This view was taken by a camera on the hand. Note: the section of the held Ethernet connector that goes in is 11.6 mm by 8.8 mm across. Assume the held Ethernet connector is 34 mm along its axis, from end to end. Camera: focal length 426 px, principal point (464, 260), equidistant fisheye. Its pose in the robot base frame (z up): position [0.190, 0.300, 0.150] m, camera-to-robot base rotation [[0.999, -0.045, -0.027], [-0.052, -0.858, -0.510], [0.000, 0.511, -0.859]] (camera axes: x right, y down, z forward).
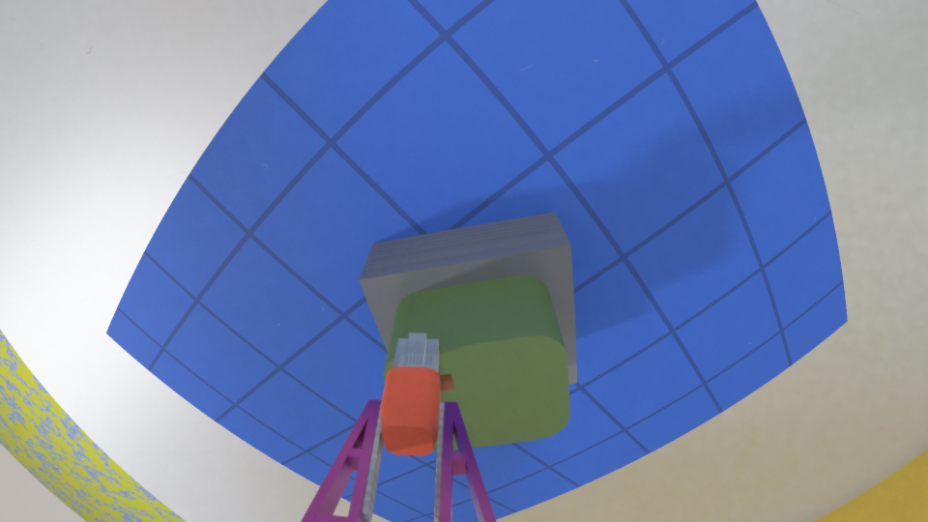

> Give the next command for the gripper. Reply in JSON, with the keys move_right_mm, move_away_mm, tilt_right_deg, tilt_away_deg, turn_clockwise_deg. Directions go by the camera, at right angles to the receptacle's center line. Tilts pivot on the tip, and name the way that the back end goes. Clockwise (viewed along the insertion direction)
{"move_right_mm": 5.6, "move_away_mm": 15.5, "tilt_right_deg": 0, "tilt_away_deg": 0, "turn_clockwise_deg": -11}

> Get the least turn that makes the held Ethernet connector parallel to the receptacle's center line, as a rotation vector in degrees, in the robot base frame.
[0, 0, 0]

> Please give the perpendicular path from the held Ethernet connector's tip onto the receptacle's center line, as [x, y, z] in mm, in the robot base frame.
[2.9, -16.2, 0.0]

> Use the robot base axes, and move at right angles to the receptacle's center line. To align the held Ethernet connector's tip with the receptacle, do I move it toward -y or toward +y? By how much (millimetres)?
-y, 16 mm

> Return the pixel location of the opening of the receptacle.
(434, 383)

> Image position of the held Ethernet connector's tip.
(418, 346)

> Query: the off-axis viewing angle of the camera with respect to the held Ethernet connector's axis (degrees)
43°

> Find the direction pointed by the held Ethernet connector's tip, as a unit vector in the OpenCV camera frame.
[0.00, -0.51, 0.86]

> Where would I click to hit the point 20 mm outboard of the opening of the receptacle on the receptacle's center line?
(430, 435)

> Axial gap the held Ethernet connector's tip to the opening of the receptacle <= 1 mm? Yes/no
Yes

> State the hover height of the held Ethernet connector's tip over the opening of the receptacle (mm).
0 mm

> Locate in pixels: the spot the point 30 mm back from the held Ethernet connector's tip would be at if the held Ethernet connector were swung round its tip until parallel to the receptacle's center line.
(409, 429)

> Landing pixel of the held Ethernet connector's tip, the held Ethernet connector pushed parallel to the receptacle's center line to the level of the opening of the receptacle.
(418, 346)
